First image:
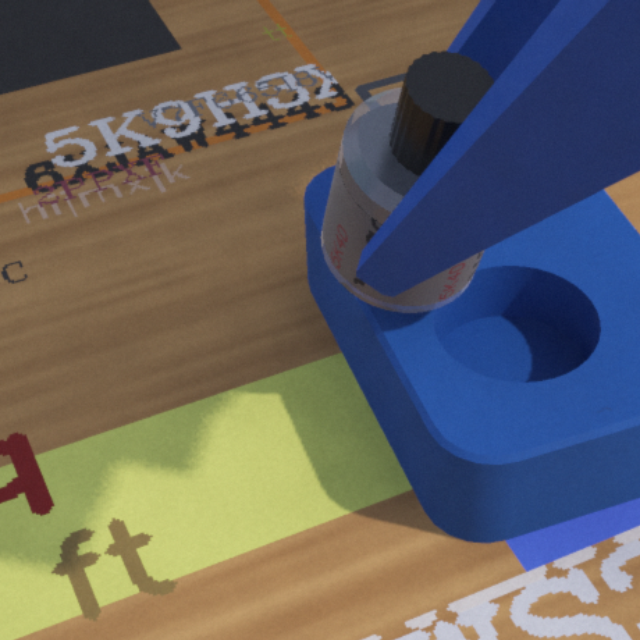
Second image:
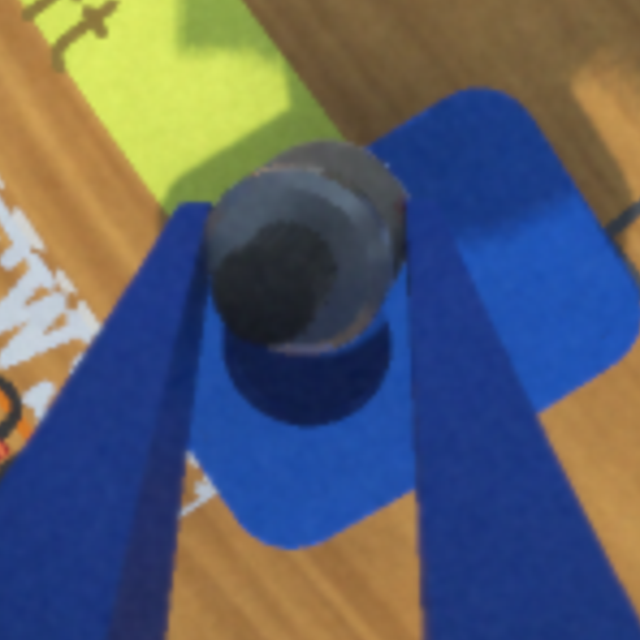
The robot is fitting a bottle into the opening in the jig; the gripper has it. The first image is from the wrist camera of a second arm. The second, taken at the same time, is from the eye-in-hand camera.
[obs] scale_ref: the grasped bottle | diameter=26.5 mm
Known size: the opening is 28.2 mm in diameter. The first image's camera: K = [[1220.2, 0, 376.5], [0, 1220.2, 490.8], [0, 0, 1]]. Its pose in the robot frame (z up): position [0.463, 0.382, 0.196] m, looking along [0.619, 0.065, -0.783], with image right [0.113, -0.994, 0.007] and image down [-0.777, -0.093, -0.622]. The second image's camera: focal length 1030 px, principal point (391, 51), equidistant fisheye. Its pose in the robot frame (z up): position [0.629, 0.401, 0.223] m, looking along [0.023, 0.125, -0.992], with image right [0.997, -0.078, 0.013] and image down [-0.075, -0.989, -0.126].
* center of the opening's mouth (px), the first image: (516, 321)
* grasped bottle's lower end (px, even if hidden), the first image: (397, 253)
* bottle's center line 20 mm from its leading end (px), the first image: (422, 174)
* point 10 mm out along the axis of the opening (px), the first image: (522, 276)
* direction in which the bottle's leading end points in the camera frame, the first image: [-0.18, 0.43, 0.88]
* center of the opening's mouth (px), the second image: (306, 345)
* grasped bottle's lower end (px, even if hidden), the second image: (332, 219)
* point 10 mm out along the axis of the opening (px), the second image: (301, 355)
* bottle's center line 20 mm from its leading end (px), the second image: (300, 254)
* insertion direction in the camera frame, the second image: [-0.01, 0.13, 0.99]
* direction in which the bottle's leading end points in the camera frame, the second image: [0.16, -0.09, 0.98]
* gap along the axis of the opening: 7.3 mm
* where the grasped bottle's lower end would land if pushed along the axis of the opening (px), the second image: (334, 217)
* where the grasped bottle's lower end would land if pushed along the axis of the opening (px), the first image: (396, 286)
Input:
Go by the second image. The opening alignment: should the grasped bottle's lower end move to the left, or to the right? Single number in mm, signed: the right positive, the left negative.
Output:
-4.7
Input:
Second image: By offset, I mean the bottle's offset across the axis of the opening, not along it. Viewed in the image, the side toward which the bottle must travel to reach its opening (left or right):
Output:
Left
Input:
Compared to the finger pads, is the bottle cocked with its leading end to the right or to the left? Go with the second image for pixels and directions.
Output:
right
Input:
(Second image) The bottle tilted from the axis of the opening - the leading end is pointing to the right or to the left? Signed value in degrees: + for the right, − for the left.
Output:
10
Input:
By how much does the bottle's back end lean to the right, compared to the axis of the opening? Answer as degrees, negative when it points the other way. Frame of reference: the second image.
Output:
-10
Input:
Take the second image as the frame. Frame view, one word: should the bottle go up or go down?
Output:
down
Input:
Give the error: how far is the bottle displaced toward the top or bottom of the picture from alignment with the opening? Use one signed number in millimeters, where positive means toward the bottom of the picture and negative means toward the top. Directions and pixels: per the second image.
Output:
-21.4 mm
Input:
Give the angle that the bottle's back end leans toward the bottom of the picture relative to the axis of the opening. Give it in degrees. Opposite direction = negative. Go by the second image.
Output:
12
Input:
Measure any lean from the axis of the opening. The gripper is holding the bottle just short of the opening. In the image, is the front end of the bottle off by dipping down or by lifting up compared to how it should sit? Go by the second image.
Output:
up
